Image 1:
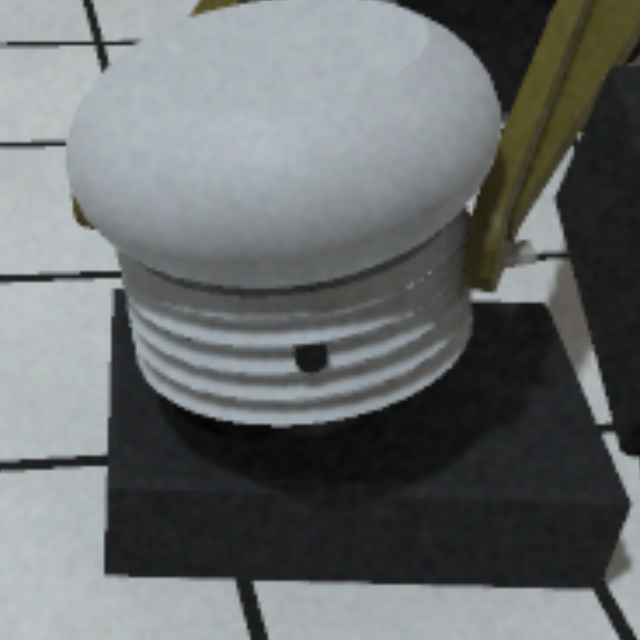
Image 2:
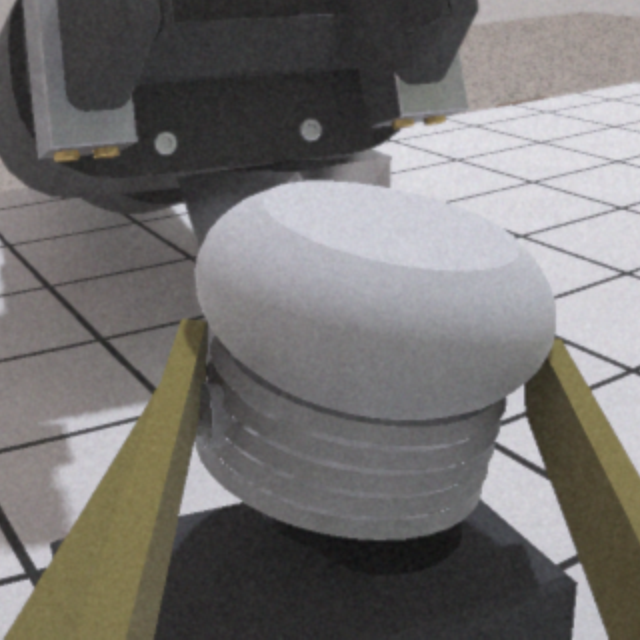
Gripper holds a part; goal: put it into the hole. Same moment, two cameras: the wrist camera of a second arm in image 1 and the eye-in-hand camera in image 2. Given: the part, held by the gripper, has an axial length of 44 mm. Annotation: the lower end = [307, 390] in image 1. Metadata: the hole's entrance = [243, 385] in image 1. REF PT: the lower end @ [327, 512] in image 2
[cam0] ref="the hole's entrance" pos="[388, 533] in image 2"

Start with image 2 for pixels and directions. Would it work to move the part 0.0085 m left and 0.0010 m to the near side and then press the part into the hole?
Not yet. That move goes the wrong way. Tilt the part's tail end 12.9 degrees left, pivoting on its lower end. Shift the part 0.0085 m right and 0.0010 m to the near side. Then guide it straight in.
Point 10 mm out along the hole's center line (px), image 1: [251, 322]
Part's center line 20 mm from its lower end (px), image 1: [291, 247]
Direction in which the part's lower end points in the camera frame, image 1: [0.16, 0.83, 0.53]
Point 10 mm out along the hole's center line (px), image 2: [387, 473]
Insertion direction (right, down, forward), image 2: [0.05, 0.99, 0.16]
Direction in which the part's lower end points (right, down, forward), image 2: [-0.18, 0.97, 0.17]
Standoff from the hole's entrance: 0.0032 m
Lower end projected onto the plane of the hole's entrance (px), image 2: [327, 531]
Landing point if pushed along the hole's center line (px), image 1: [304, 410]
